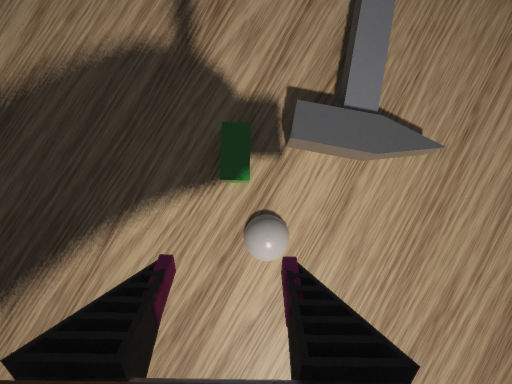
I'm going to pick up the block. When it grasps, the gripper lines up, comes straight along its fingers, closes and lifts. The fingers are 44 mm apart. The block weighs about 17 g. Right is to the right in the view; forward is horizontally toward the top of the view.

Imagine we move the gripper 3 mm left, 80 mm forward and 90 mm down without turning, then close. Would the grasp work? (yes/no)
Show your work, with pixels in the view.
Open fingertips: [205, 132] and [265, 133]
Their height above the table: 23 mm
Way in: clear.
Between the pads: nothing. They close 2 mm short of it.
Answer: no
